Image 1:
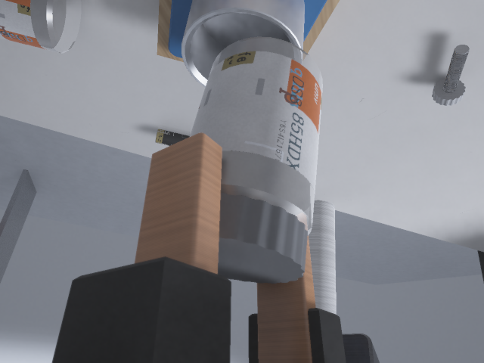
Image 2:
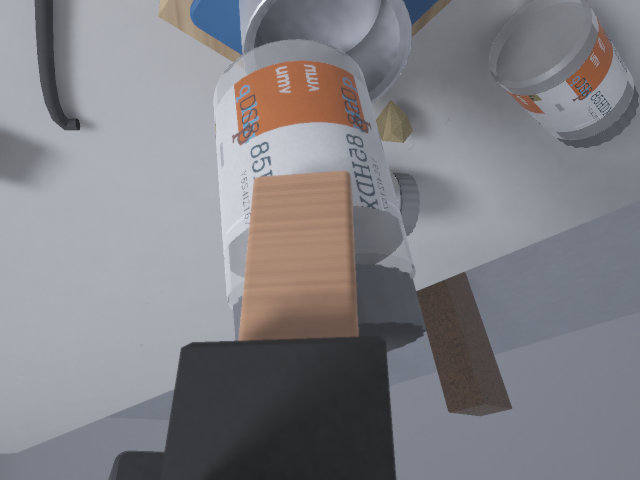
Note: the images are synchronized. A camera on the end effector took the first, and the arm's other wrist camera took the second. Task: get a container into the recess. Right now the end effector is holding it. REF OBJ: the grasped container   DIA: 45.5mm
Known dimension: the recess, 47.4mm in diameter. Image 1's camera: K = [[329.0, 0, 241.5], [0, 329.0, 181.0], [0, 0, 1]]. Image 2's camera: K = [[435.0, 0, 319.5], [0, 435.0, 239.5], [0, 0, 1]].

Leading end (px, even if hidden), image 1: (266, 82)
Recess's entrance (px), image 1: (241, 62)
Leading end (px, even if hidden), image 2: (290, 98)
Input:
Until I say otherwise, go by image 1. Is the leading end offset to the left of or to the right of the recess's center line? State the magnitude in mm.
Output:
11.6 mm right
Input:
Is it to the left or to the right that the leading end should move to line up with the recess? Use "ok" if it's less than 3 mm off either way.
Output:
Left
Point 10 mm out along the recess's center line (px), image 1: (238, 79)
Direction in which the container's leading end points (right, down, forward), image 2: [-0.15, -0.90, 0.42]
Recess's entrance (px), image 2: (328, 56)
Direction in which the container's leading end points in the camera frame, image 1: [0.17, -0.86, 0.48]
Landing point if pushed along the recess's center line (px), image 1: (269, 52)
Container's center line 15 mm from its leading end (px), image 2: (297, 138)
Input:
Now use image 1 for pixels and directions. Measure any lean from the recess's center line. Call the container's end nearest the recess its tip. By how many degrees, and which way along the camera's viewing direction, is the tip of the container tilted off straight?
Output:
5° away from the camera
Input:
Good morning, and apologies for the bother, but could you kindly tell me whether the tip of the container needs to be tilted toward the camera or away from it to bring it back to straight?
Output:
Toward
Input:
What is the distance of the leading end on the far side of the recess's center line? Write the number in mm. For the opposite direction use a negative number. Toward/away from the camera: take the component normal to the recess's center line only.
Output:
-7.8
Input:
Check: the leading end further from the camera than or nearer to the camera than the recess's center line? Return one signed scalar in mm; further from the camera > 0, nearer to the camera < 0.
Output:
-7.8
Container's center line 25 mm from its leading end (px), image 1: (256, 130)
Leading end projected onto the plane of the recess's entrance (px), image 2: (285, 62)
